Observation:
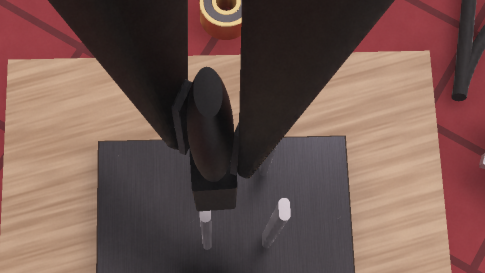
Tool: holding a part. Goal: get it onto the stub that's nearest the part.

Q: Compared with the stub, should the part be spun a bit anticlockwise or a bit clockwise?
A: clockwise
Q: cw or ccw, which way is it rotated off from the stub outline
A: ccw
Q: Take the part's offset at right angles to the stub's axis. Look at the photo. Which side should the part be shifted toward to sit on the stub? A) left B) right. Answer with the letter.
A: A
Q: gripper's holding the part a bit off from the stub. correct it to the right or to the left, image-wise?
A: to the left
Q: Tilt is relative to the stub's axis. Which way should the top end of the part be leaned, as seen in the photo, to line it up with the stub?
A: Right
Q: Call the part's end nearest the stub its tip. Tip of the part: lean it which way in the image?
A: Left
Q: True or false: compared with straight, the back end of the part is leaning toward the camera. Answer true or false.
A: false
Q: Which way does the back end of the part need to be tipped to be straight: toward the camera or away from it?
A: The back end needs to be tipped toward the camera.
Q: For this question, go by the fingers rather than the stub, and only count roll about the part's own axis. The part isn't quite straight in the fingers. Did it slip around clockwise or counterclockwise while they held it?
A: It slipped around counterclockwise, 27 degrees.
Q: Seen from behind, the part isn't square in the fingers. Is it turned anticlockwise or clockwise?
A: anticlockwise
